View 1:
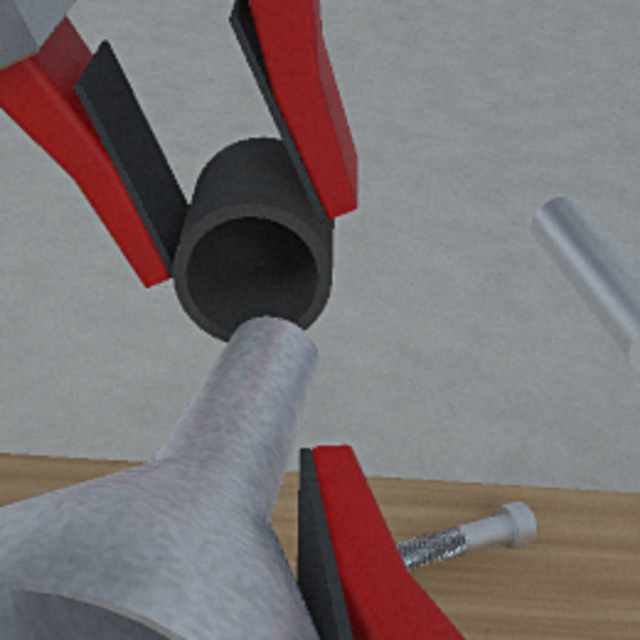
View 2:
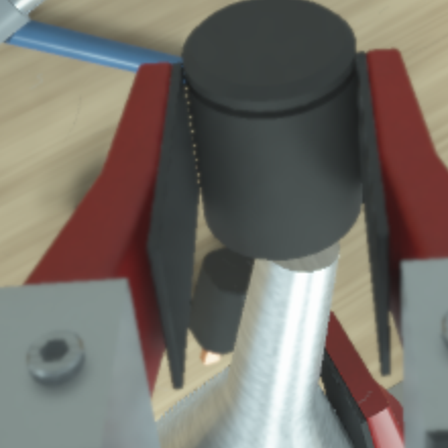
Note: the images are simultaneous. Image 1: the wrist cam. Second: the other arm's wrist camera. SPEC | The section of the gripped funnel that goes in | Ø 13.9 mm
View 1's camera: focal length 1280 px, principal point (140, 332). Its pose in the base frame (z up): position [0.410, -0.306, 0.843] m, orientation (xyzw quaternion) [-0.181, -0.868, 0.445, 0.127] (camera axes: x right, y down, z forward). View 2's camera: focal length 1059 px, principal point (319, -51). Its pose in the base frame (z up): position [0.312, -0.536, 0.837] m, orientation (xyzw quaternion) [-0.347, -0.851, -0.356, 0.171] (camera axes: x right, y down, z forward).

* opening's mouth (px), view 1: (251, 277)
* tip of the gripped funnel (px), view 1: (273, 356)
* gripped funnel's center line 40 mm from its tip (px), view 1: (169, 576)
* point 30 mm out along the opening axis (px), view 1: (232, 399)
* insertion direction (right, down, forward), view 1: [0.14, -0.48, 0.87]
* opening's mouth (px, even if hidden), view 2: (282, 200)
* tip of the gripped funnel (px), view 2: (300, 242)
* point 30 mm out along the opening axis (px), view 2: (296, 355)
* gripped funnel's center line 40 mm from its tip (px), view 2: (263, 429)
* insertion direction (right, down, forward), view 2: [-0.05, -0.86, -0.50]
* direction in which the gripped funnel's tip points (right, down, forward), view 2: [0.15, -0.87, -0.47]
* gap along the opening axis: 13 mm
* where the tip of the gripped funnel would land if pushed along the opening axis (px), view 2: (294, 171)
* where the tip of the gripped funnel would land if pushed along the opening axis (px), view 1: (279, 306)
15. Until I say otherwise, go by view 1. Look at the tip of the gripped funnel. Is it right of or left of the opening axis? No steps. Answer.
right
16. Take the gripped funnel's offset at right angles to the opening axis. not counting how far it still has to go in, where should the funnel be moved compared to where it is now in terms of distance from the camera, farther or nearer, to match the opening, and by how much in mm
nearer, 4 mm
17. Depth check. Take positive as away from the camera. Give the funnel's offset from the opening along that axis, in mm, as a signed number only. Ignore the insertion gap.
+4
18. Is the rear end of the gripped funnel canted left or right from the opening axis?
left
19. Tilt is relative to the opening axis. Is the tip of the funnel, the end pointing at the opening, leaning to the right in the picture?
Yes
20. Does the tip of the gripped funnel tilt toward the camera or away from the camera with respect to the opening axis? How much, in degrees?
toward, 5 deg
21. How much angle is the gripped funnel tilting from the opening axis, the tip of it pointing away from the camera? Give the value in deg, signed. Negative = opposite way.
-5
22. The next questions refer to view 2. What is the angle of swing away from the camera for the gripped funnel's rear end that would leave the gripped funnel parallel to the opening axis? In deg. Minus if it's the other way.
1
